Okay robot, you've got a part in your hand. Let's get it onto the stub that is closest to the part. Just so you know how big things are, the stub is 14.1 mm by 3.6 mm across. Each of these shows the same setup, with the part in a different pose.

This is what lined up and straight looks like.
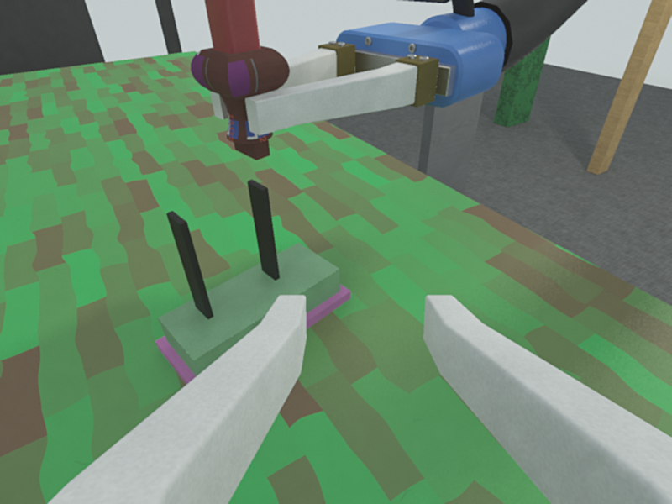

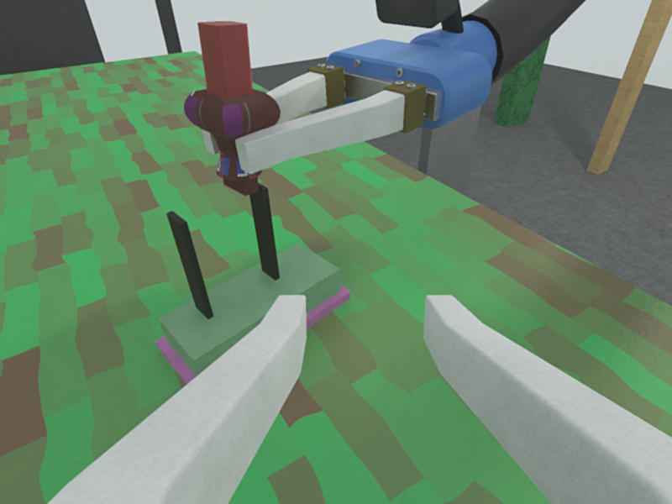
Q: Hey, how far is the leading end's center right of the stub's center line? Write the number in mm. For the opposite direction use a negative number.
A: -8.6

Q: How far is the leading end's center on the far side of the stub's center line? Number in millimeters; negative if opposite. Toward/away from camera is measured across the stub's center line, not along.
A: -3.8

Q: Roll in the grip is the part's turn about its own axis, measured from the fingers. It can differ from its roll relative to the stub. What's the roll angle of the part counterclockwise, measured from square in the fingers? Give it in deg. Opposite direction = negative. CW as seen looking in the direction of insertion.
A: 3

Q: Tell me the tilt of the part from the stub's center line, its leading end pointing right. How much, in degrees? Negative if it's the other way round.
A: -3

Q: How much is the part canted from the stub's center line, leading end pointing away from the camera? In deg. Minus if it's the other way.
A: -2
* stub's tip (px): (257, 183)
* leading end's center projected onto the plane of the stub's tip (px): (241, 188)
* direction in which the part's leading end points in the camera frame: [-0.03, 0.83, 0.56]

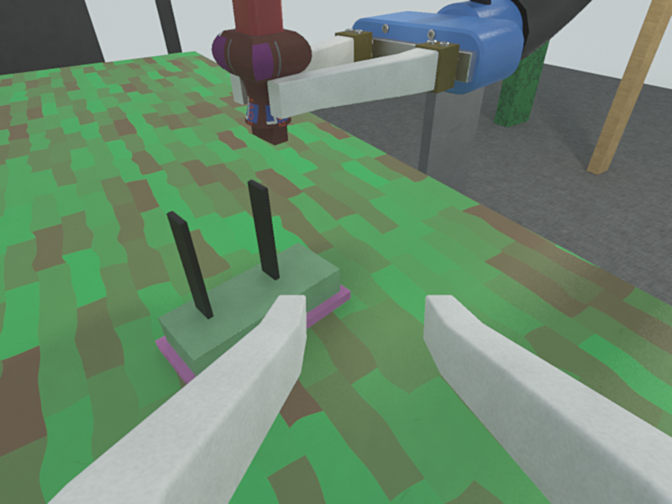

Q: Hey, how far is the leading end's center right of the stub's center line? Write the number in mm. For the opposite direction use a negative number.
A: 9.7

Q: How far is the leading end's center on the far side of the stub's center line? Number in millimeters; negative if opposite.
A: 1.0

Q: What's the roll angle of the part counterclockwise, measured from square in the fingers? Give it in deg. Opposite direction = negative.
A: 0

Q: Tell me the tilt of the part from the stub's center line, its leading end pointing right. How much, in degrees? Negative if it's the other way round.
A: -1

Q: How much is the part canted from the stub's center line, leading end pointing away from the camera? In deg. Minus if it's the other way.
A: 2
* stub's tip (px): (257, 183)
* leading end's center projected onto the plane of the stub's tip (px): (275, 180)
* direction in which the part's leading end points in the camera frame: [-0.01, 0.78, 0.62]

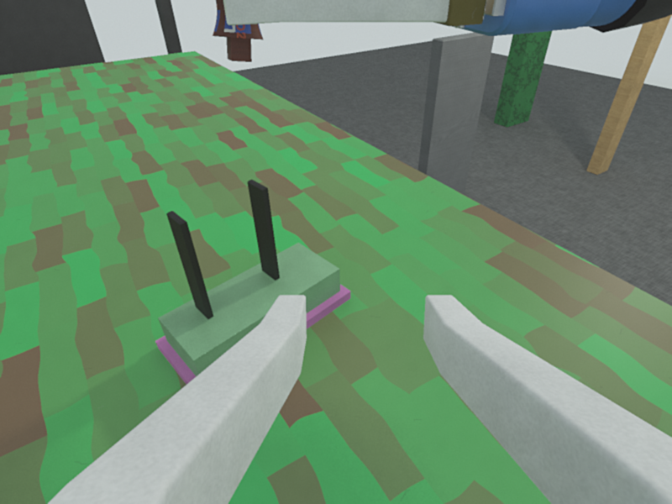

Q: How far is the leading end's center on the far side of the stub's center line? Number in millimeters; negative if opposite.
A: 5.2

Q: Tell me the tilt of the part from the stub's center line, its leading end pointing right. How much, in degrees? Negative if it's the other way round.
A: -7

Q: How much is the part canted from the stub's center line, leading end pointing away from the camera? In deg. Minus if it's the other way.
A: -9
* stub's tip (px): (257, 183)
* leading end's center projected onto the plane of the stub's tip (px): (256, 179)
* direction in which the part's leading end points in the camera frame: [-0.06, 0.89, 0.45]

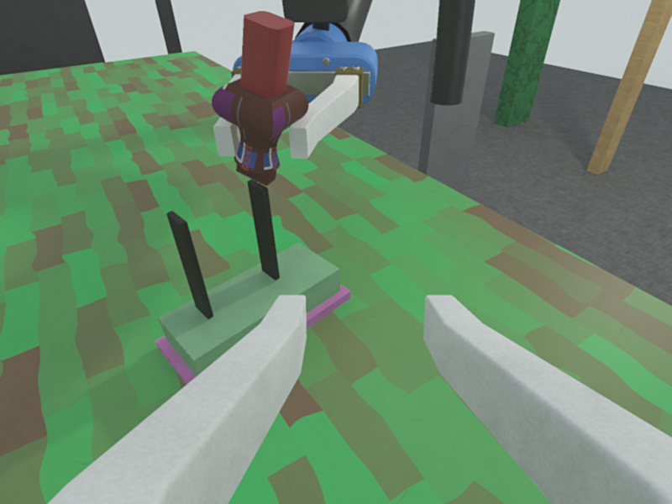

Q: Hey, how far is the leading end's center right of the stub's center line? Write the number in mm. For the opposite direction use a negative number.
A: 0.0

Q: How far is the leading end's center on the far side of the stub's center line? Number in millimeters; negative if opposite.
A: 0.0

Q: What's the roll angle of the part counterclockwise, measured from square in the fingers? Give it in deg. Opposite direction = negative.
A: -20

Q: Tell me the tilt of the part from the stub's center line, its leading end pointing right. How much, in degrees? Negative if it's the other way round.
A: -11

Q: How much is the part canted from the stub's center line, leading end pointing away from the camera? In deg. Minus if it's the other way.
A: 11
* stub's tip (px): (257, 183)
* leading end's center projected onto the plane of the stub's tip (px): (257, 183)
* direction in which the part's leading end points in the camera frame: [-0.21, 0.70, 0.69]

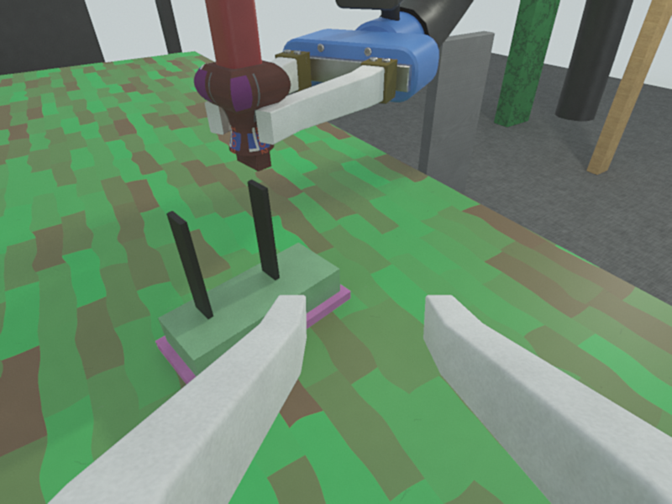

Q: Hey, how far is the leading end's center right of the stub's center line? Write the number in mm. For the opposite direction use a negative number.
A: 0.0

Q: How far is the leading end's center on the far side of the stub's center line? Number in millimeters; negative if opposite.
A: 0.0

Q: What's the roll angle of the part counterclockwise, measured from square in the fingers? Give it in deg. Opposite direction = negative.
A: -19

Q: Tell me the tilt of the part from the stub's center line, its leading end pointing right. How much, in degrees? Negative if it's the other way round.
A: 0

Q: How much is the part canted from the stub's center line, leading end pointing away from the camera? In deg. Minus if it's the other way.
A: 0
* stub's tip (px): (257, 183)
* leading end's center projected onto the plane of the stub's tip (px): (257, 183)
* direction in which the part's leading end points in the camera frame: [0.02, 0.80, 0.60]

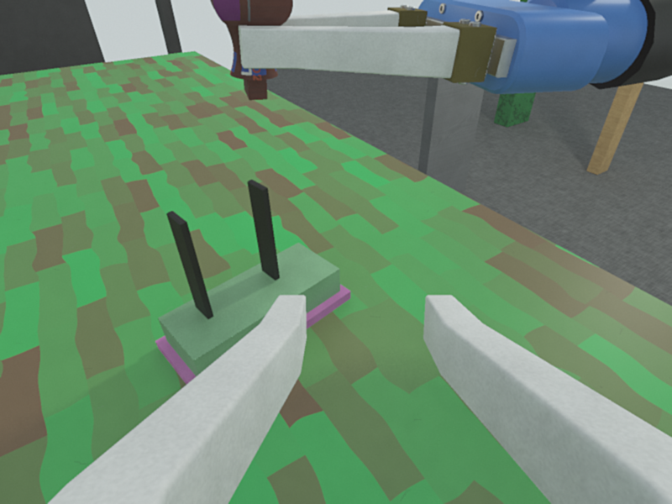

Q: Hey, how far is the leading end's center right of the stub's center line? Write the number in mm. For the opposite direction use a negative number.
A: 5.5

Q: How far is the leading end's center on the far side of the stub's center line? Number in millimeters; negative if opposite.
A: 6.2

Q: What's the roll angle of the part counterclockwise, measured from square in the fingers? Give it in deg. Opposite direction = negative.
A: -1

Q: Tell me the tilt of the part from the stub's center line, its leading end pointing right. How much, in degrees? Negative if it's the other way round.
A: -4

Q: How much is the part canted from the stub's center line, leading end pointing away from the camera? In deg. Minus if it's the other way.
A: 0
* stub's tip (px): (257, 183)
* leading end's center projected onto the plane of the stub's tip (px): (266, 177)
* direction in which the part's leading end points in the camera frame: [-0.04, 0.81, 0.58]

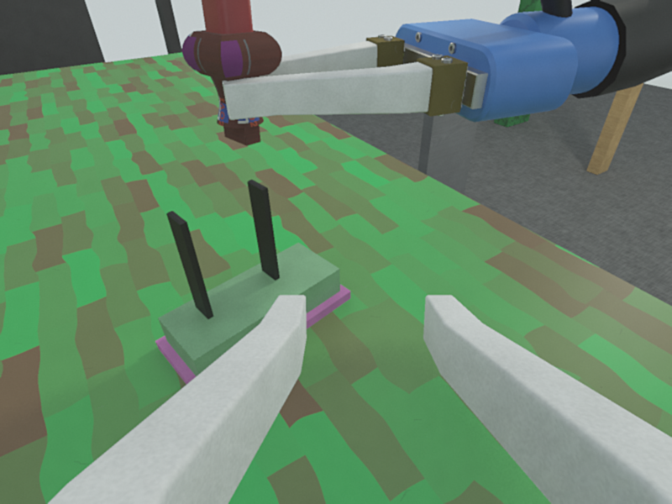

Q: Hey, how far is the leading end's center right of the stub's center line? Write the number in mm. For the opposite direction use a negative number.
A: -3.9

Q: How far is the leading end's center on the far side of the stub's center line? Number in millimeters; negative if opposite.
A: 3.0

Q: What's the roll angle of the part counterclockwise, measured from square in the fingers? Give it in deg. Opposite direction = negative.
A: 26

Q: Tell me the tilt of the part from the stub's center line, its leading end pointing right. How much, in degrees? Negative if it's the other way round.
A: -2

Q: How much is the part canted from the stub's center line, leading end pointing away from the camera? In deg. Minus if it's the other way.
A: -3
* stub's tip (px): (257, 183)
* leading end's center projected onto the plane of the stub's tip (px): (249, 181)
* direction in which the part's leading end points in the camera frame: [-0.01, 0.83, 0.56]
